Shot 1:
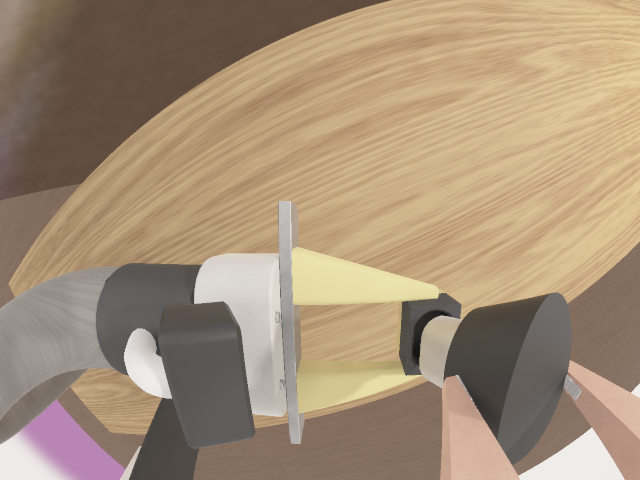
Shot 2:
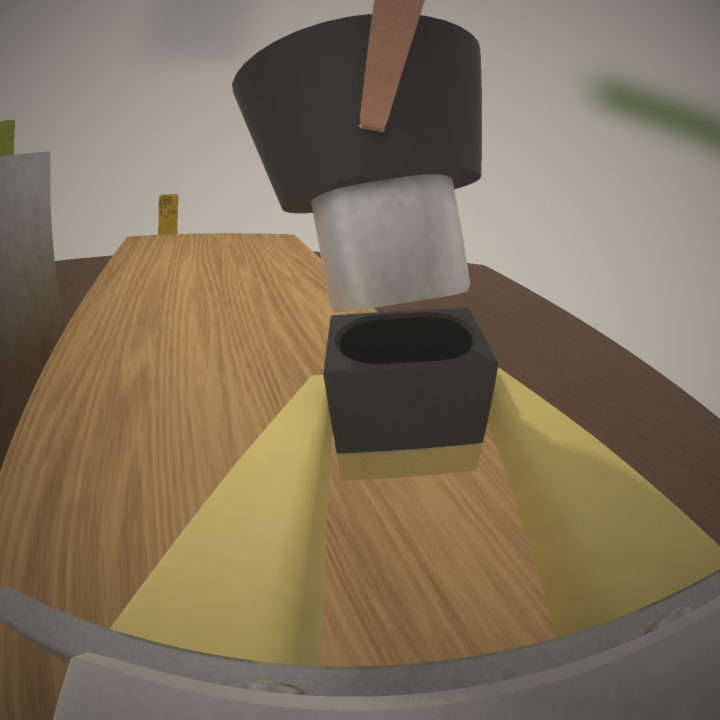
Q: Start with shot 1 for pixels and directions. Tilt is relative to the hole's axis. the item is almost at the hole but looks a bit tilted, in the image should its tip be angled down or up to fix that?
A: its tip should be angled up.
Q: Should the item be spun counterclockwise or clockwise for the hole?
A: Counterclockwise
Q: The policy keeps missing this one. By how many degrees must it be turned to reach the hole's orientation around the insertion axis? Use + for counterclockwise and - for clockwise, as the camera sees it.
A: 2°
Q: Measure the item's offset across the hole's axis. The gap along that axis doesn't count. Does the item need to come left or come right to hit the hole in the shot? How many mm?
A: Right, 1.6 mm
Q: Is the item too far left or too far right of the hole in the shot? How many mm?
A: Left, 1.6 mm
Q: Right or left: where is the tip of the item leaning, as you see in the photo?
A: left
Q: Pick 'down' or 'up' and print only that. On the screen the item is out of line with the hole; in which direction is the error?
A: up
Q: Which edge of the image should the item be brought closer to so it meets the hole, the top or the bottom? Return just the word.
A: bottom
